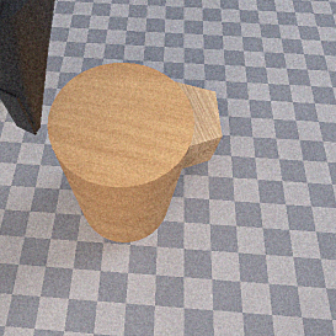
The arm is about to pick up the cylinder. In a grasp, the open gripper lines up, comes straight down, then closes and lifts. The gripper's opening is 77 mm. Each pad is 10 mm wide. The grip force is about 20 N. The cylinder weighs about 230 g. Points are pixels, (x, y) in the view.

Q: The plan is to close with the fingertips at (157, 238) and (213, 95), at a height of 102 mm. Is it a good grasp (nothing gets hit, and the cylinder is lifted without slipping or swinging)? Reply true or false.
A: false
